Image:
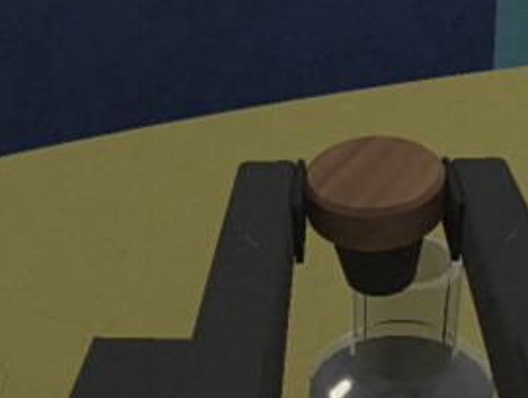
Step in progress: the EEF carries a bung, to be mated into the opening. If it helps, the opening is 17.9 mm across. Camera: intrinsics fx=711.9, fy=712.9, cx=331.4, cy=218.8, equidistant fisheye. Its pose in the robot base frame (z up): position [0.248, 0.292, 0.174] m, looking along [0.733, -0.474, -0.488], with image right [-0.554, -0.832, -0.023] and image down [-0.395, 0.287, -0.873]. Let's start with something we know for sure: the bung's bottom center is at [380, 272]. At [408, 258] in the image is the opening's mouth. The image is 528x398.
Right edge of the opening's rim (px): [451, 259]
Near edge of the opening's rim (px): [408, 283]
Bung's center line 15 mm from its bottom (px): [376, 207]
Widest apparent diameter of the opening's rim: 87 px
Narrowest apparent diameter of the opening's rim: 47 px
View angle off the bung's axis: 49°
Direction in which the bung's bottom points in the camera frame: [0.10, 0.80, 0.60]
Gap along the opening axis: 3.6 mm
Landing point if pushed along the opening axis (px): [380, 288]
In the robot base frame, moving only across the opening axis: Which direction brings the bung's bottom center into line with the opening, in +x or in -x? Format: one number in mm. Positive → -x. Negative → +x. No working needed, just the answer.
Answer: -5.0
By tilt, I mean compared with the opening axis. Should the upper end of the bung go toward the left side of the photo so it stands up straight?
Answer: No
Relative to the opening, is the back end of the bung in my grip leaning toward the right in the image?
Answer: No
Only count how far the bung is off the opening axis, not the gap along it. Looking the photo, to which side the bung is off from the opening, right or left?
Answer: Left
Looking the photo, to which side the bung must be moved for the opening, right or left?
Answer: Right
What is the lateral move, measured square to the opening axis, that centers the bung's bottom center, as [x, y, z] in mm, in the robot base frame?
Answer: [5.0, -10.8, 0.0]
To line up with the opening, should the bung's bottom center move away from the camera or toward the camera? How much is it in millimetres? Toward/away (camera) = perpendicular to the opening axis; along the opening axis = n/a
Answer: 10.7 mm away
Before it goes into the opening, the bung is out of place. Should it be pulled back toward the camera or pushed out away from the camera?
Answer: Pushed out
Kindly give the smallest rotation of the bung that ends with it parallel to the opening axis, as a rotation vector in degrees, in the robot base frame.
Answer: [8, 4, 0]
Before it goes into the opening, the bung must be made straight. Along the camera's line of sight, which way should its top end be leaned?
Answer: Away from the camera
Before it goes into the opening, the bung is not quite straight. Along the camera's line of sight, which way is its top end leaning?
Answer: Toward the camera
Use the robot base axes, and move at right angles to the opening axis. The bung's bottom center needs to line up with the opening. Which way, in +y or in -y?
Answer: -y
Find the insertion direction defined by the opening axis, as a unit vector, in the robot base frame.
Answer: [0.00, 0.00, -1.00]
